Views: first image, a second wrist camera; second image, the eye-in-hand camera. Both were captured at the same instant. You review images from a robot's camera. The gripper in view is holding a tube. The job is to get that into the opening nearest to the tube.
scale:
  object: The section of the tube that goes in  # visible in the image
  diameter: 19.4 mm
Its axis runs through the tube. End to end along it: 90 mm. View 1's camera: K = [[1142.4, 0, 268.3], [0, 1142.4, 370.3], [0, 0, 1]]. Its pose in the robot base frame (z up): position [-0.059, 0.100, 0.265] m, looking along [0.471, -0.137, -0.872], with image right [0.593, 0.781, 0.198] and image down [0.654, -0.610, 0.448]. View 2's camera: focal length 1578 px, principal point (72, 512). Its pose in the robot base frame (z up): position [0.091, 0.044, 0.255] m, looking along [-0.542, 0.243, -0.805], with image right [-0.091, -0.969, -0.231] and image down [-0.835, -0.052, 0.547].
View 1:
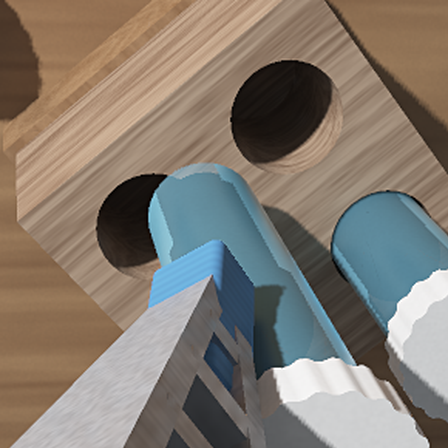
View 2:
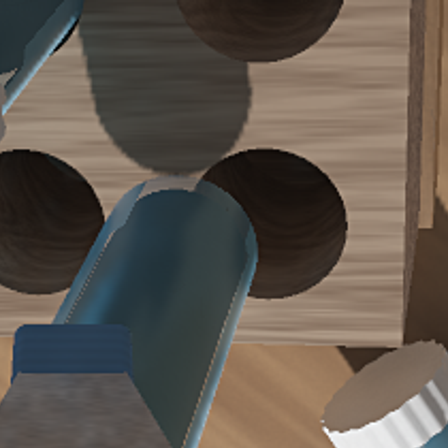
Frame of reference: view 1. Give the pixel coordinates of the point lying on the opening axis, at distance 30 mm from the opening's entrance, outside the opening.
(173, 291)

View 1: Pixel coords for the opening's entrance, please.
(153, 228)

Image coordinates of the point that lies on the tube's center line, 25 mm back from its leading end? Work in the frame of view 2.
(142, 337)

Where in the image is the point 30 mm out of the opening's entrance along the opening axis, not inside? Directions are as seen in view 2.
(230, 332)

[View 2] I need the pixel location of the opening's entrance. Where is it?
(265, 225)

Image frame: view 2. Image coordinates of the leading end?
(181, 245)

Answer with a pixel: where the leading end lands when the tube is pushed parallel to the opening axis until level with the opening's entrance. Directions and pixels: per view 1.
(195, 199)

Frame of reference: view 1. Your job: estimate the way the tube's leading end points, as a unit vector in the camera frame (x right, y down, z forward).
[-0.20, -0.45, 0.87]

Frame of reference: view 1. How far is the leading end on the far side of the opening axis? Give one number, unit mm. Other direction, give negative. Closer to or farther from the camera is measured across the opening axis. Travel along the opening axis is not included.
-2.3

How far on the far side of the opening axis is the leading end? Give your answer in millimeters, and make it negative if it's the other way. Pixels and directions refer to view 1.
-2.3

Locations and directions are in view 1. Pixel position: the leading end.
(202, 214)

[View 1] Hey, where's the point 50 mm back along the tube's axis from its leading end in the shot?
(256, 334)

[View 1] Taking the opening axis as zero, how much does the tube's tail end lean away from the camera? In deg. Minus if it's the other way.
0

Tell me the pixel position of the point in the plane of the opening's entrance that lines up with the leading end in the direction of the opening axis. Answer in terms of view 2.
(192, 218)

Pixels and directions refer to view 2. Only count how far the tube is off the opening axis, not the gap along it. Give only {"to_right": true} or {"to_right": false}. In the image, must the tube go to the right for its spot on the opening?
{"to_right": true}

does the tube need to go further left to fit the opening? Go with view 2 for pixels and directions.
no
